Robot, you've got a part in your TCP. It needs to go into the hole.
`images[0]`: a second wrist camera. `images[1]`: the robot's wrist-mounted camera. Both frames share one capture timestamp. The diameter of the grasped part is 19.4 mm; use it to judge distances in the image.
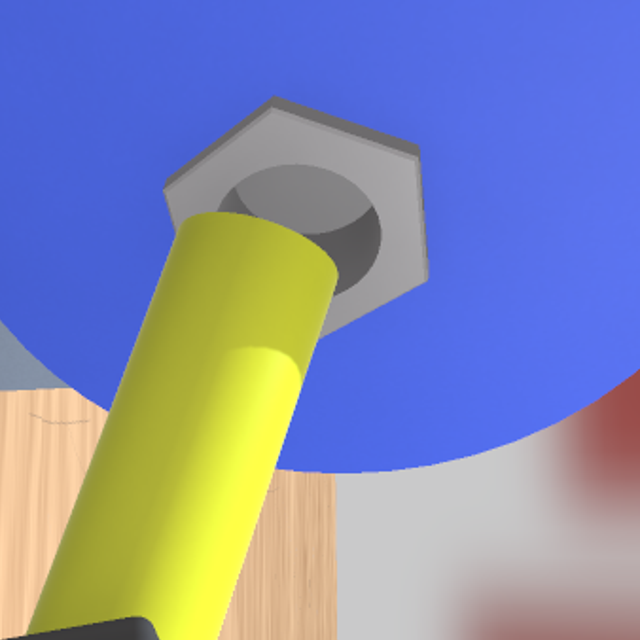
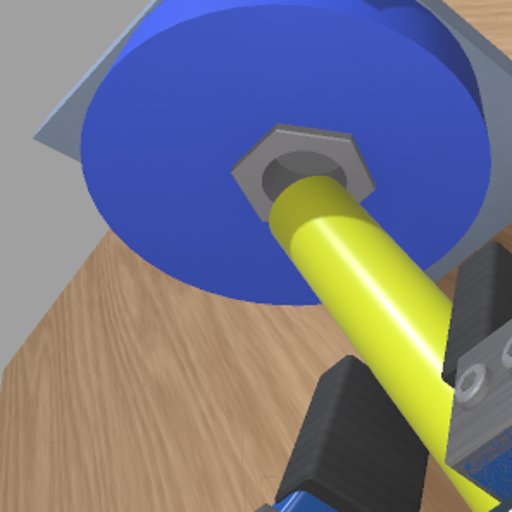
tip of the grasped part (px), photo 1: (256, 256)
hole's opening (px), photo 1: (295, 237)
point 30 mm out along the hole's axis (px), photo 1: (263, 414)
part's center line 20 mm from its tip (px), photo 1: (200, 413)
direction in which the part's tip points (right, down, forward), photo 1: [0.35, -0.92, 0.20]
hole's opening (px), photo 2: (305, 182)
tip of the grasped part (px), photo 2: (309, 211)
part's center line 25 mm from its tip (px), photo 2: (355, 267)
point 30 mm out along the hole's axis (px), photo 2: (290, 275)
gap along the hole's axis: 6 mm
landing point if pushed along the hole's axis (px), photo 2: (311, 194)
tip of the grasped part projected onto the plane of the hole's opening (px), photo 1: (263, 226)
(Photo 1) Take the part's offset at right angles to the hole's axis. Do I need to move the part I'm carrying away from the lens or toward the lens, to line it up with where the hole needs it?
I need to move it away from the lens.
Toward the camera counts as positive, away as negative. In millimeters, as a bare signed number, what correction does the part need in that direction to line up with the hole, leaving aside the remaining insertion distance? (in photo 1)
-1
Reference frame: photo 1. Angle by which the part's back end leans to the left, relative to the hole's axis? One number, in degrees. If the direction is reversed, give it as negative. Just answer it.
7
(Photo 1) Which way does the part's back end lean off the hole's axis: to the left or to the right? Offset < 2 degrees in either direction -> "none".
left
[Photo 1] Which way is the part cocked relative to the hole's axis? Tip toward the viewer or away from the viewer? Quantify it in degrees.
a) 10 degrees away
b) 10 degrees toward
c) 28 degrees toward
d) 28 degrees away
c
